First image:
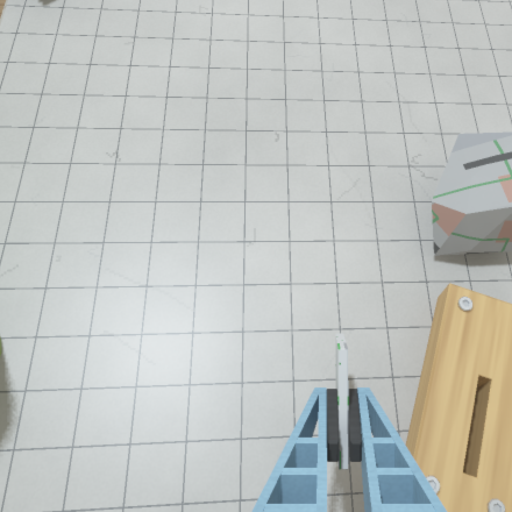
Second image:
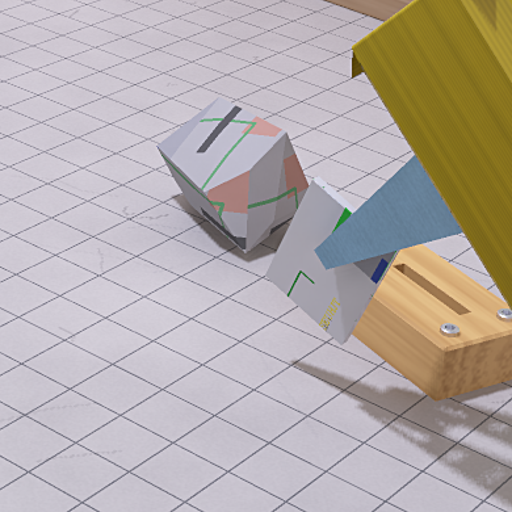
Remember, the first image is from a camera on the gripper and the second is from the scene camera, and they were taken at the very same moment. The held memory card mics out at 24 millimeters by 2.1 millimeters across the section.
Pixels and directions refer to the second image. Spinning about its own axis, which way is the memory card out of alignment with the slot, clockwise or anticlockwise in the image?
It's out anticlockwise.

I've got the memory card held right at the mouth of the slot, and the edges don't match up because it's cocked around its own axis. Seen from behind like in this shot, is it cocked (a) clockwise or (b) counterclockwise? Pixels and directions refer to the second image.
b

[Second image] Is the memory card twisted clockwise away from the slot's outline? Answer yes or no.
No

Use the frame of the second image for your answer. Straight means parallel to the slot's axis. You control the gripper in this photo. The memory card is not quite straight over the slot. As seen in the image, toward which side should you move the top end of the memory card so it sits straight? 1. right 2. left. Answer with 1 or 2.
2

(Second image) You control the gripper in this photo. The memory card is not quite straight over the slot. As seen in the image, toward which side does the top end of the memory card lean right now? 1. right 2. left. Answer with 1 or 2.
1

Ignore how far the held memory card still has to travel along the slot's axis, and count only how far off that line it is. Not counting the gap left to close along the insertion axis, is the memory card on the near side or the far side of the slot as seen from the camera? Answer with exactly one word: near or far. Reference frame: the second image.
near

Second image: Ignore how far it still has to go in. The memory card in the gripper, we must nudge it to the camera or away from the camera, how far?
Away from the camera, 27.4 mm.

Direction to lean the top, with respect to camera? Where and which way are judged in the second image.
Away from the camera.

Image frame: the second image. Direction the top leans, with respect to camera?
Toward the camera.

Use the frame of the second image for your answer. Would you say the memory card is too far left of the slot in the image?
Yes

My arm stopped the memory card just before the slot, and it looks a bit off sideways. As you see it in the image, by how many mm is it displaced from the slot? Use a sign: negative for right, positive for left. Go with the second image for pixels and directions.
+27.8 mm
